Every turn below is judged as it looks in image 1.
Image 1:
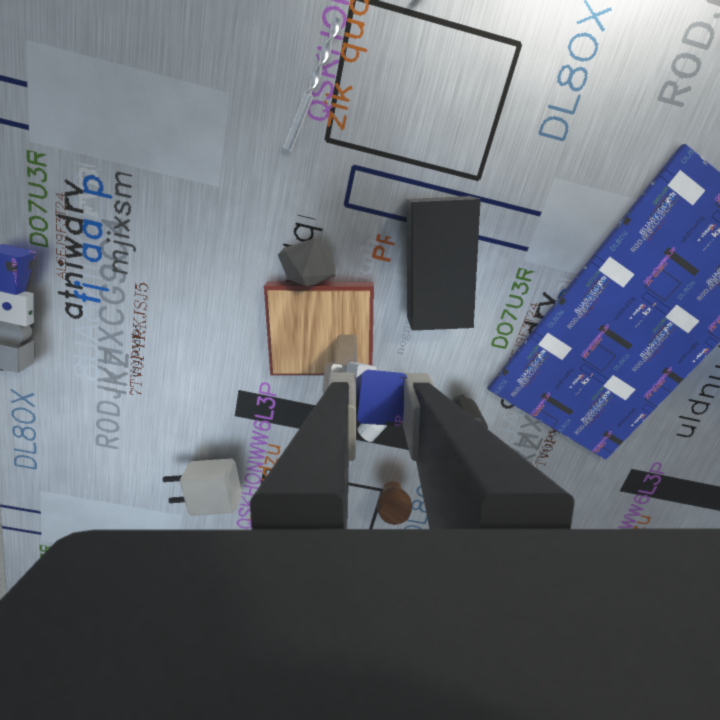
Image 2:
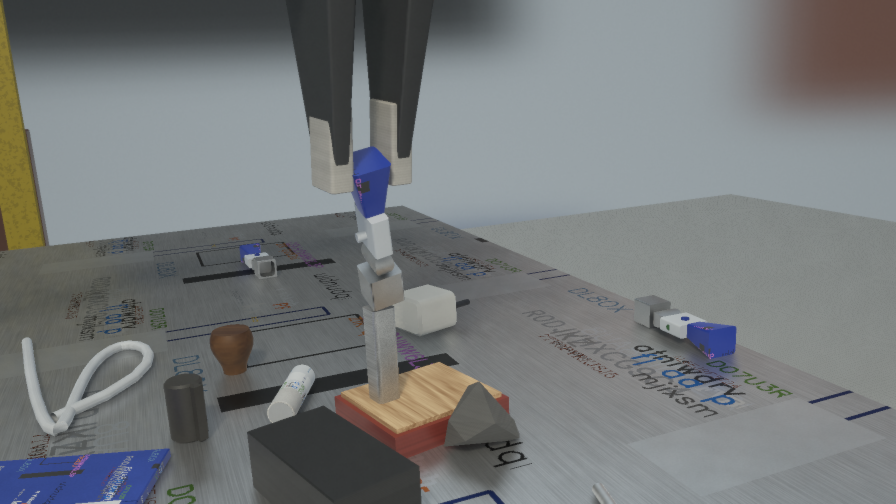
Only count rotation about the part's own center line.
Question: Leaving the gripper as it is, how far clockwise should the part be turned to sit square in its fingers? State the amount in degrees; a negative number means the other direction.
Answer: -6
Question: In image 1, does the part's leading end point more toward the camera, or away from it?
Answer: away
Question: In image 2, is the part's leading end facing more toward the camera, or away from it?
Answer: away
